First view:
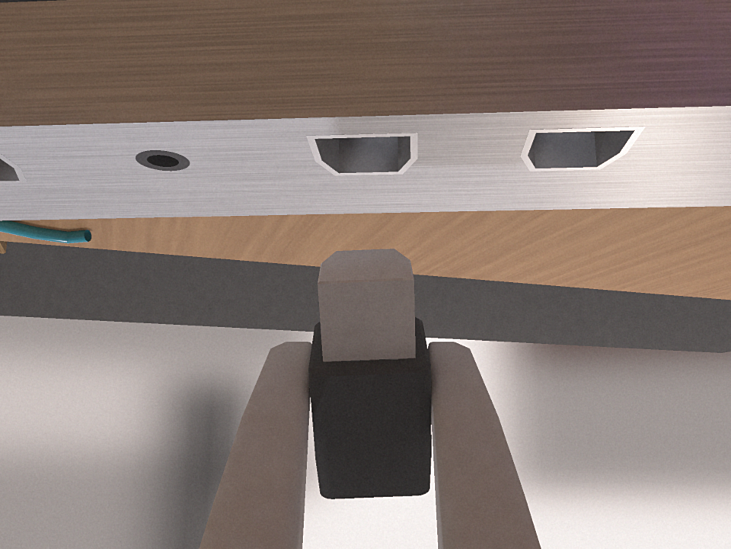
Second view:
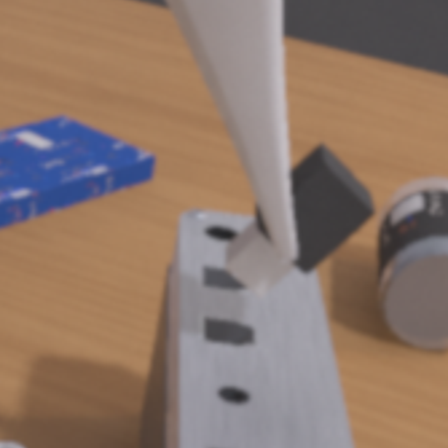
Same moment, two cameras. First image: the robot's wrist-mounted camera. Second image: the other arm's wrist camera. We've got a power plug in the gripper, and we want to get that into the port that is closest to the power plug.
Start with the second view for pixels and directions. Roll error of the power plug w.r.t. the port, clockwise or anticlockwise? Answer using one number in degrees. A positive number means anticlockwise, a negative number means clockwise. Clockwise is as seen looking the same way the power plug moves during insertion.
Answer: -3.6
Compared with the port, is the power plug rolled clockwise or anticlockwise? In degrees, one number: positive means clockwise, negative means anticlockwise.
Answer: 3.6
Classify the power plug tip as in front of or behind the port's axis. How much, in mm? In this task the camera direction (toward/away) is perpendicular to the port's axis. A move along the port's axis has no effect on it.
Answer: 0.0 mm
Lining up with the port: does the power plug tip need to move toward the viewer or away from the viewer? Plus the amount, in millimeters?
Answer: 0.0 mm
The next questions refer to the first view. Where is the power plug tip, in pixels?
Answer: (365, 263)
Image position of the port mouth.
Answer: (365, 155)
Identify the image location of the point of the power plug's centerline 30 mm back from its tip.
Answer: (373, 441)
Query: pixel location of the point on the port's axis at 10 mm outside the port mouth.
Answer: (365, 219)
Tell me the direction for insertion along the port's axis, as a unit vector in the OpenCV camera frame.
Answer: [0.00, -0.97, 0.24]
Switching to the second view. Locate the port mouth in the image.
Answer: (229, 332)
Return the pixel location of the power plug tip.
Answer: (242, 273)
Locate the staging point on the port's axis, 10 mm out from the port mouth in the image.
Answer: (237, 297)
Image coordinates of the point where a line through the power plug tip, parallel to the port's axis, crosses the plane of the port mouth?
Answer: (229, 332)
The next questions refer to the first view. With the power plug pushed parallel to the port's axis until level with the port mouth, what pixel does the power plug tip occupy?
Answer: (365, 155)
